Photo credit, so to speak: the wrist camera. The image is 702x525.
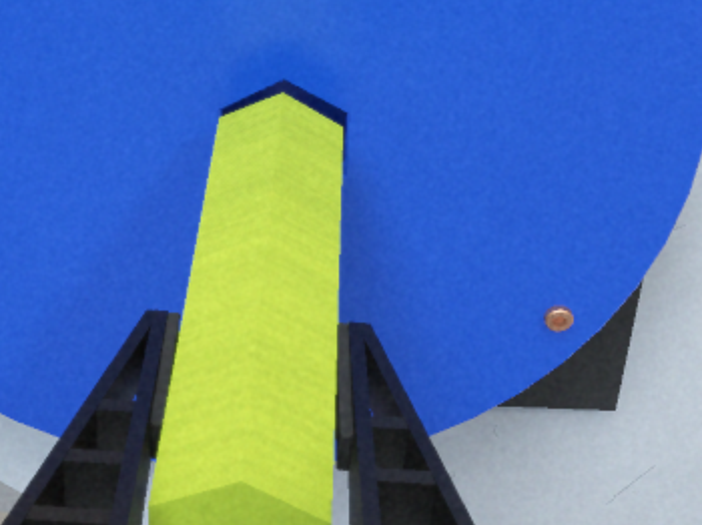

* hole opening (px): (283, 144)
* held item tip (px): (279, 151)
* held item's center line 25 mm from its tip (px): (266, 270)
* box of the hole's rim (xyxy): [220, 85, 347, 199]
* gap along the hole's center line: 0.8 cm
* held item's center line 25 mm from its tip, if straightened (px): (271, 261)
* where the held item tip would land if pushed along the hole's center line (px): (281, 122)
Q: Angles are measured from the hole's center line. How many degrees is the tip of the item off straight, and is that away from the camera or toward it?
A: 3°, toward the camera
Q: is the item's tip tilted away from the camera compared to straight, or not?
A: no
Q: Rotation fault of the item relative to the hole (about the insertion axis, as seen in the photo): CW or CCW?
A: CW
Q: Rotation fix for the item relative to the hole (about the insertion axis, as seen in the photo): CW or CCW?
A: CCW
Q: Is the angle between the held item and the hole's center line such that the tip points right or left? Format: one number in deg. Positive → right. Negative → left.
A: +1
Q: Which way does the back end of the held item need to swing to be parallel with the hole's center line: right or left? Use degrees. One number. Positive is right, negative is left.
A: +1
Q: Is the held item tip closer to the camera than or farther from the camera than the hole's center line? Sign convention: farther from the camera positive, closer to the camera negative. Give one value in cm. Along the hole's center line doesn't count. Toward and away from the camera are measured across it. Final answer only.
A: -0.4
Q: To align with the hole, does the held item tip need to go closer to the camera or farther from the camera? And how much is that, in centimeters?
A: 0.4 cm farther
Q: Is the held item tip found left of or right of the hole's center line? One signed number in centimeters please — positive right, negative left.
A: -0.1
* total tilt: 3°
